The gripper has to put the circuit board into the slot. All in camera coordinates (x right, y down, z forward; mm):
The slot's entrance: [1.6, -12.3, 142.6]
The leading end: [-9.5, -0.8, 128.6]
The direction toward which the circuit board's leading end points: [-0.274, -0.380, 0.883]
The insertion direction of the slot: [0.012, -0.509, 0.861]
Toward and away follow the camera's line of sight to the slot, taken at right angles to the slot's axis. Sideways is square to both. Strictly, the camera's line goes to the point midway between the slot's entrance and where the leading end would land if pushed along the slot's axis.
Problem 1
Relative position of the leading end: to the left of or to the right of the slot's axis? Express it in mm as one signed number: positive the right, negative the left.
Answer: -10.6
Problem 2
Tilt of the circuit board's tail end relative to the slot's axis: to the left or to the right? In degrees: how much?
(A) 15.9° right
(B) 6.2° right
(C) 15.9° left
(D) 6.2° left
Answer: A
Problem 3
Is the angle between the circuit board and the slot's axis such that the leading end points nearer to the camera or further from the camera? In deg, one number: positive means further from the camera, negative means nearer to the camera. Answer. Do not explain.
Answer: 8.7
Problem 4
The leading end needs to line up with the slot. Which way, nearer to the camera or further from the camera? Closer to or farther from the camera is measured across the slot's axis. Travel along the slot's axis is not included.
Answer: nearer
